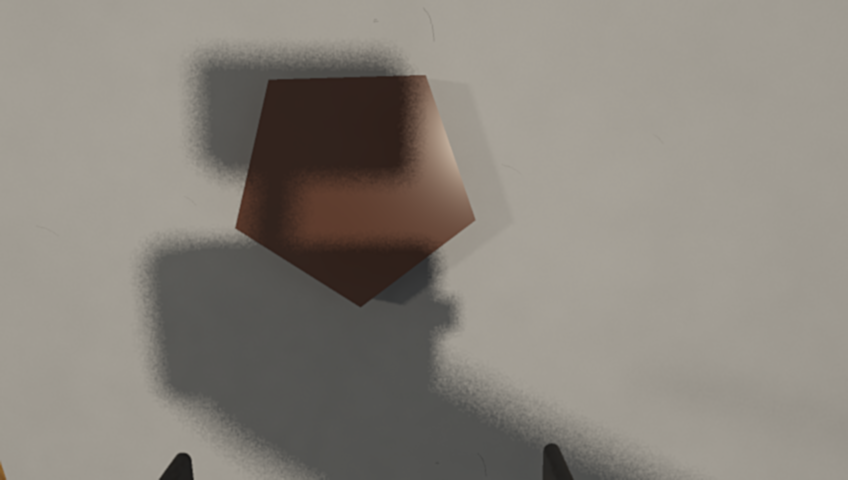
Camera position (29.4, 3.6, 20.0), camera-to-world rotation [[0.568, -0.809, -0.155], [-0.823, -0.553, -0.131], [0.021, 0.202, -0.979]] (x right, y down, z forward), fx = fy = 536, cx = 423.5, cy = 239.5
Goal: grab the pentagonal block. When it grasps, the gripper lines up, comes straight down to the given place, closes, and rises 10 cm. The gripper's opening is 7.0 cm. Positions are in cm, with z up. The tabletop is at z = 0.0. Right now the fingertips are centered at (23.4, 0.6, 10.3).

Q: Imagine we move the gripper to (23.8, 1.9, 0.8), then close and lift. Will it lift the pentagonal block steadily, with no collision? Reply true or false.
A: false

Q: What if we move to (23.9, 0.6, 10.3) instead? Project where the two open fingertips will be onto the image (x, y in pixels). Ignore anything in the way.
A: (208, 451) and (557, 442)

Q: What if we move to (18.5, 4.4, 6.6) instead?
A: (37, 449) and (294, 443)

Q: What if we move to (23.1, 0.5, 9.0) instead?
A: (214, 448) and (524, 440)

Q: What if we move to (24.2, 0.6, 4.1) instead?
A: (286, 327) and (511, 323)

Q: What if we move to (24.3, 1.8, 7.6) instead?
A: (211, 351) and (498, 344)
